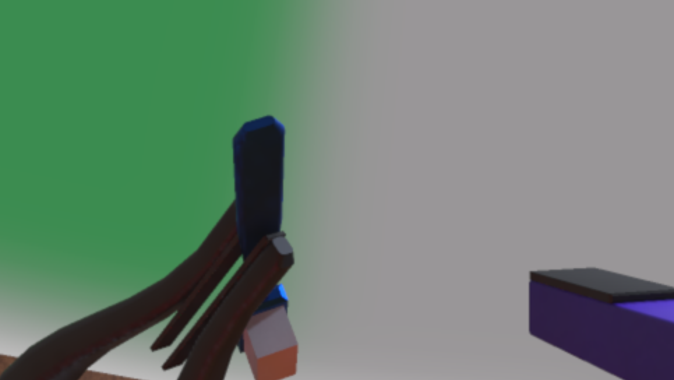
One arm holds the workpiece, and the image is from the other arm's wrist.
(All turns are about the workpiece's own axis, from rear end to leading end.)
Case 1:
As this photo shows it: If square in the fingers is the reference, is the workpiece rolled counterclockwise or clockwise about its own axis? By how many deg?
Clockwise, 12°
